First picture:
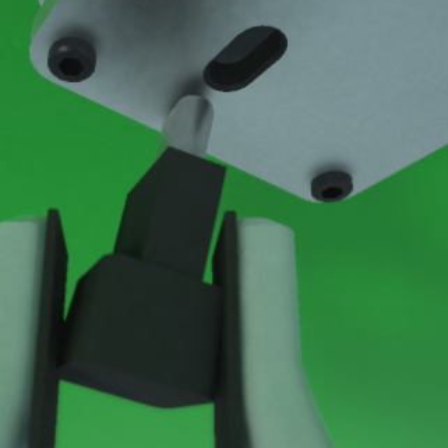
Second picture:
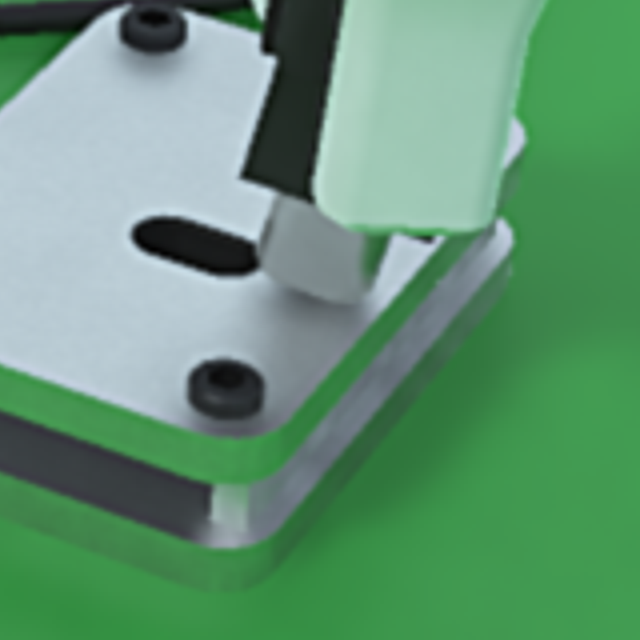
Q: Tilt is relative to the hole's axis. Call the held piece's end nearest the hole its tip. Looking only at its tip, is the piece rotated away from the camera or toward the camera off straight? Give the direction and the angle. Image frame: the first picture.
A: Toward the camera, 6.8°

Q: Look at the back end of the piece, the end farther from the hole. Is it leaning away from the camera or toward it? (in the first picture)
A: Away

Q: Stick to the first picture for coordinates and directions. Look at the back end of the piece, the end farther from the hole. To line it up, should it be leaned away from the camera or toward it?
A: Toward it

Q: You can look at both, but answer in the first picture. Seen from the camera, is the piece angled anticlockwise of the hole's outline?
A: Yes

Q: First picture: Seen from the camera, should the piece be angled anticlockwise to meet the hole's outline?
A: No

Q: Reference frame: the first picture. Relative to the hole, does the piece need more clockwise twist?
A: Yes.

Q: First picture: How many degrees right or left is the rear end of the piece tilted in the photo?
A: 11.4° left.

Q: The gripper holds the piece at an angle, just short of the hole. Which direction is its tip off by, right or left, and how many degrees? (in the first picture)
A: Right, 11.4 degrees

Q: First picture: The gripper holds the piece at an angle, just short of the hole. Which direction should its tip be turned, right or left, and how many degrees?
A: Left, 11.4 degrees

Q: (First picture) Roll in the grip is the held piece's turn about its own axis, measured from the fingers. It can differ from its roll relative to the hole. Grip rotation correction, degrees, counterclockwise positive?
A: +19.0°

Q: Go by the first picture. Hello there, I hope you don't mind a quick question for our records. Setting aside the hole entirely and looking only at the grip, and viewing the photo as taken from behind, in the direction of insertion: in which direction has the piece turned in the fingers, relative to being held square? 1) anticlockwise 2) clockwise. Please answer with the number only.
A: 2

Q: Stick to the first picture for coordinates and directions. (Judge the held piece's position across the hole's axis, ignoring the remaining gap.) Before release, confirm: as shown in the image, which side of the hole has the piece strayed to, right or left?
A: Left

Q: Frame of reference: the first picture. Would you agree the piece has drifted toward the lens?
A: No

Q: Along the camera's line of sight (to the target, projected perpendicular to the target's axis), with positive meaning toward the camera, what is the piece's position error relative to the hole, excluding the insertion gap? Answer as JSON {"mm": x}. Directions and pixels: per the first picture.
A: {"mm": -7.7}

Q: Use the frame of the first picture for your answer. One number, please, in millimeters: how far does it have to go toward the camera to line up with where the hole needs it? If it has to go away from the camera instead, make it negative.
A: +7.7 mm
